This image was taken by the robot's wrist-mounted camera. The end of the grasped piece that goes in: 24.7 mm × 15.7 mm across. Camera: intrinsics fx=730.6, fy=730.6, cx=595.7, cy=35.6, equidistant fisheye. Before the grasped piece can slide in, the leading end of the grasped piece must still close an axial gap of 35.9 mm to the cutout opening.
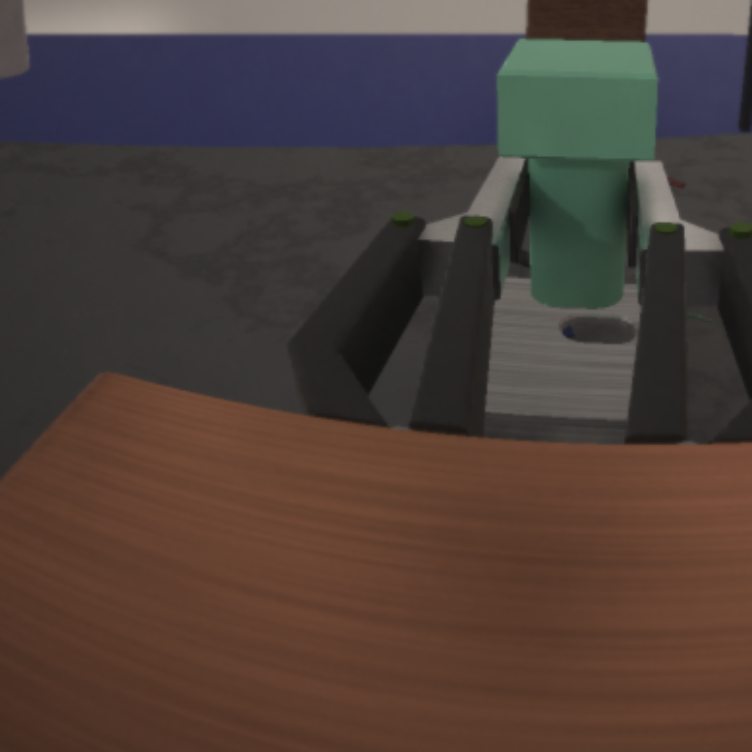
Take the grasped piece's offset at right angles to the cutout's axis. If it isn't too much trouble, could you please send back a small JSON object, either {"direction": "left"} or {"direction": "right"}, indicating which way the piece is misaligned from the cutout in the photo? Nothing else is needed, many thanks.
{"direction": "left"}
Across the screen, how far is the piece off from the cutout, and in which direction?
7 mm to the left
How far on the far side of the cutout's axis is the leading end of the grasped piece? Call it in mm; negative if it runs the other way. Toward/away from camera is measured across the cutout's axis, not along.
-38
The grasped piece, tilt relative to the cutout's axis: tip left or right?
Right
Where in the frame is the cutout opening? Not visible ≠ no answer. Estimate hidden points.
[599, 328]
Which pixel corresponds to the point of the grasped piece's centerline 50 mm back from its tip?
[579, 117]
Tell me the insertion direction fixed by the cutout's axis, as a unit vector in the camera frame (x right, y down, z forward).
[-0.06, 0.98, 0.19]
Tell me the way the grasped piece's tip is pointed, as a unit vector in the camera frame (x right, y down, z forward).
[-0.02, 0.98, 0.20]
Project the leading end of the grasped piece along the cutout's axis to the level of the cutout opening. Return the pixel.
[571, 396]
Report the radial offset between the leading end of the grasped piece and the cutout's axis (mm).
38 mm
